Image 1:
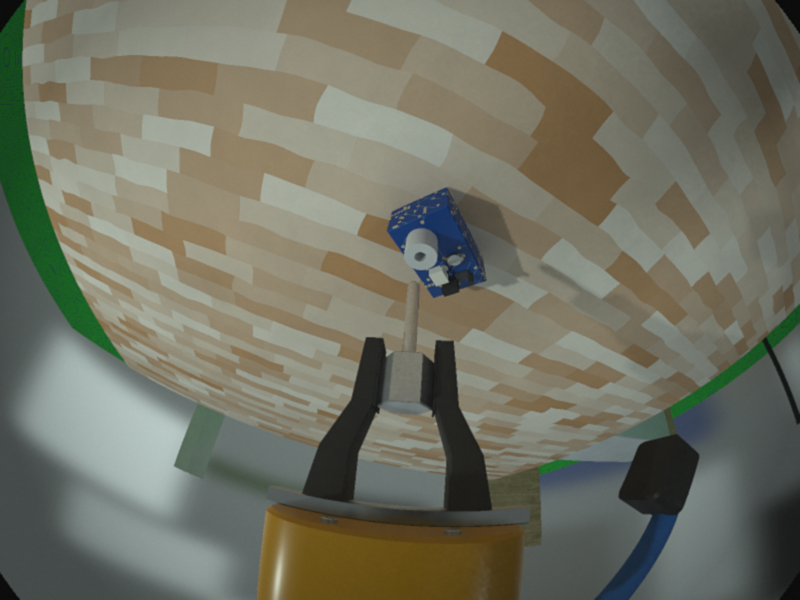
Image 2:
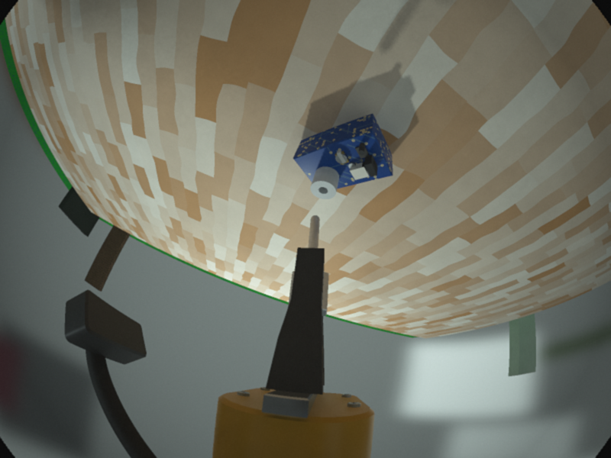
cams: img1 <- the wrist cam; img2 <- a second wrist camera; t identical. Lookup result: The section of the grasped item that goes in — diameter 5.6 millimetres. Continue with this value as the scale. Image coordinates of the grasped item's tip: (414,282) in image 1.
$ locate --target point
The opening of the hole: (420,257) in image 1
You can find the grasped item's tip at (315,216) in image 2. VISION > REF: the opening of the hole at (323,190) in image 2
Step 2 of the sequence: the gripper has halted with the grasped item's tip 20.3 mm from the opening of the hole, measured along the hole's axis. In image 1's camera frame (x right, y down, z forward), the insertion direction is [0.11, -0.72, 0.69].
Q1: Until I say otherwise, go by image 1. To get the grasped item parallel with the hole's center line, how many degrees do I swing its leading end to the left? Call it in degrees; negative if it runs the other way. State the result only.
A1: -2

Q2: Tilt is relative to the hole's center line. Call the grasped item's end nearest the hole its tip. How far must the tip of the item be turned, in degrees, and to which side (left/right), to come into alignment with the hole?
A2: 2 degrees, right

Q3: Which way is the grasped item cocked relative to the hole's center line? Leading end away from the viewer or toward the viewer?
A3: toward

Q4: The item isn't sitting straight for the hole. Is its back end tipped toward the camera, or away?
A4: Away

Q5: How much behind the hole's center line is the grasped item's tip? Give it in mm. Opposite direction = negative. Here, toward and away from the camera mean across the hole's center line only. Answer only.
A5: -1
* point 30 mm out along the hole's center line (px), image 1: (416,298)
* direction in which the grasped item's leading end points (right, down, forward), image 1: [0.08, -0.82, 0.57]
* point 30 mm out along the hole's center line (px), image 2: (313,227)
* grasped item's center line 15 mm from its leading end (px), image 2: (313,236)
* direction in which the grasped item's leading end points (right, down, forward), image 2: [0.08, -0.82, 0.57]
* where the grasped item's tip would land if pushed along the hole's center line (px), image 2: (321,192)
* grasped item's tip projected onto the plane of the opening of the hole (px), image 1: (417,255)
